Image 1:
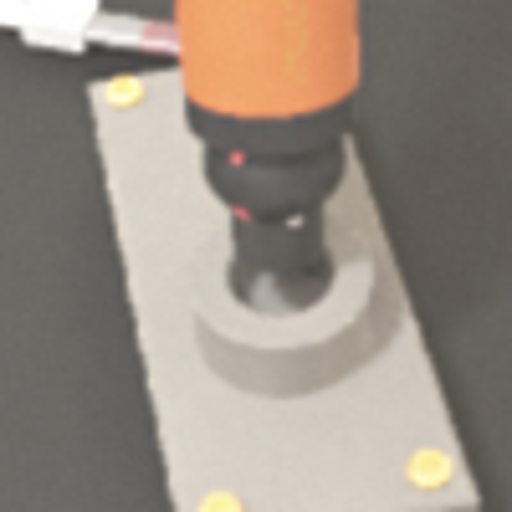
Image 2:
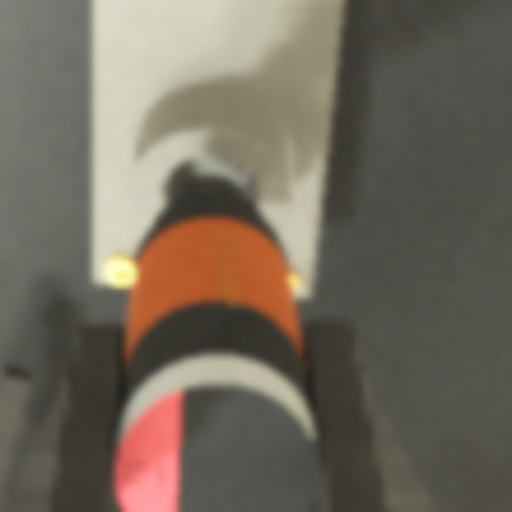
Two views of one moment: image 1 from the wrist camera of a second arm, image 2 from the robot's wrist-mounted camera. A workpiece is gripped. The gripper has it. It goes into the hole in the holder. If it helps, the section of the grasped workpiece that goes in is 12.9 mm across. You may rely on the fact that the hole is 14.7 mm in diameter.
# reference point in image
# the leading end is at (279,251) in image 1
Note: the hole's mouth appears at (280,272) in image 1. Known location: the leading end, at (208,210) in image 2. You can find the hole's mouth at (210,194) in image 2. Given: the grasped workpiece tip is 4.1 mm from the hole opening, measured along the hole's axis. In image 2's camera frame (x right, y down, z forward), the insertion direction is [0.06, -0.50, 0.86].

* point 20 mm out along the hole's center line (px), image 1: (275,173)
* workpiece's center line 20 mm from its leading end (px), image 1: (272,120)
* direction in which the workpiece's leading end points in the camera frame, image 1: [0.03, 0.84, 0.55]
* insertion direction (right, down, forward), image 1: [0.02, 0.63, 0.78]
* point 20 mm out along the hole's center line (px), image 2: (202,286)
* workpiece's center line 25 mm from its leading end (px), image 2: (211,288)
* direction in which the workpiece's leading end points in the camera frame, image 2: [-0.02, -0.22, 0.98]
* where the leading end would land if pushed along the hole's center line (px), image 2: (210,192)
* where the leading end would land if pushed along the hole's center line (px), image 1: (280,270)

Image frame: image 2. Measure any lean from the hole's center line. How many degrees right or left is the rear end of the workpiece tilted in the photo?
3° right.

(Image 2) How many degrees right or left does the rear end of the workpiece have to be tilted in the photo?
3° left.

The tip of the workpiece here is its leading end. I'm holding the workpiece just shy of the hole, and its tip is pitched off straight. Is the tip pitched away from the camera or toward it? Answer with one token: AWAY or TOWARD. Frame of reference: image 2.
AWAY

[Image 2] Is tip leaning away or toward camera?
away

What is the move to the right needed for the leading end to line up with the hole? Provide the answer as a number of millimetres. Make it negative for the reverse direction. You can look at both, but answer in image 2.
0.0
